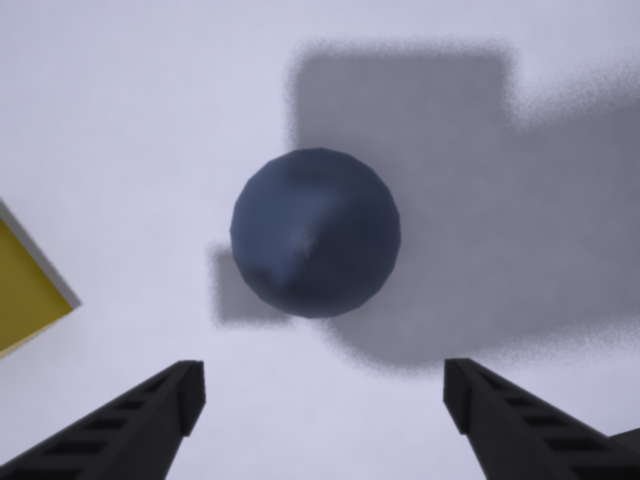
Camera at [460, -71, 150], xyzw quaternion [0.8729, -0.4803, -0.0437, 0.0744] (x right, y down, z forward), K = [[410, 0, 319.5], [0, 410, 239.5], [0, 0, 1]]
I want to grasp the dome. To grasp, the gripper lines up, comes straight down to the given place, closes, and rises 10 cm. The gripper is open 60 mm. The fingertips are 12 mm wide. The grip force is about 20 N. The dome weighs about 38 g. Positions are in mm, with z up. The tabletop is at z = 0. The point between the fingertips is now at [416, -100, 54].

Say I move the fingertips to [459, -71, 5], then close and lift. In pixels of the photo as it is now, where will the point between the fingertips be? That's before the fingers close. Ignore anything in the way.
[318, 170]

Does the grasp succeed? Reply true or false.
false

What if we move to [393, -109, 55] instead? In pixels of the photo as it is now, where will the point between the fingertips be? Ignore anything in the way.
[305, 468]

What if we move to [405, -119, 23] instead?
[352, 387]

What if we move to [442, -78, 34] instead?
[307, 234]

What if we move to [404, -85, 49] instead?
[252, 378]

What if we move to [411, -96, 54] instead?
[299, 390]

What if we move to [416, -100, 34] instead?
[323, 345]

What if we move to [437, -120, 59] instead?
[442, 366]
